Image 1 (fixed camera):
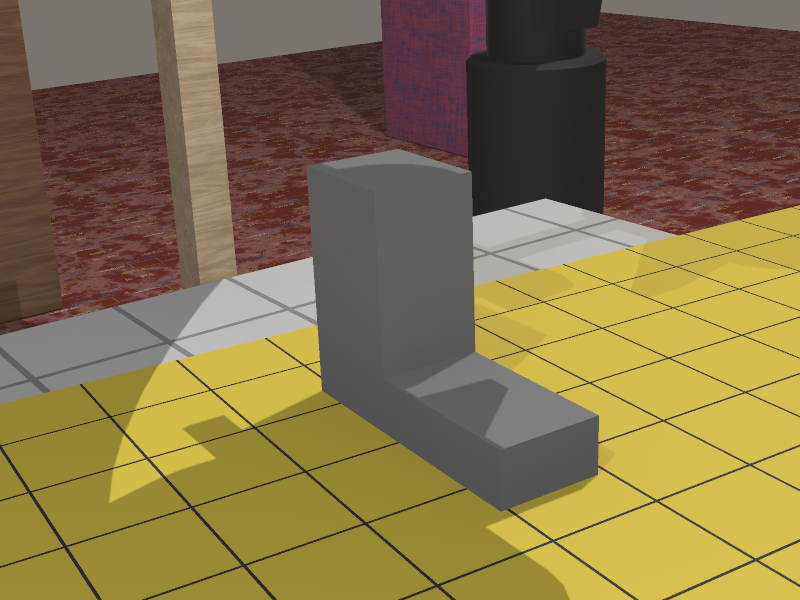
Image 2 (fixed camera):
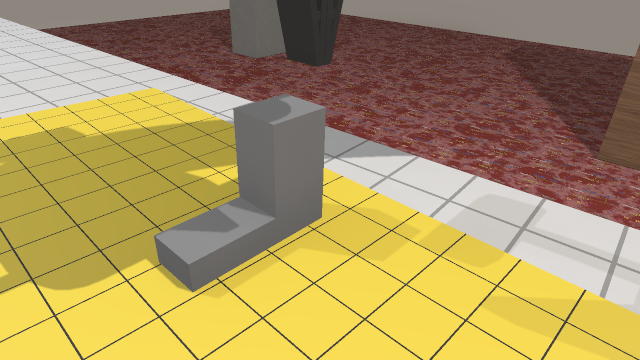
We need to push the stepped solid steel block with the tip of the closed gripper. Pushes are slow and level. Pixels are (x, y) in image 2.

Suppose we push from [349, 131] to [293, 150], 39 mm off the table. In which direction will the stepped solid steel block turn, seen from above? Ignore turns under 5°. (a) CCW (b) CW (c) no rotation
c
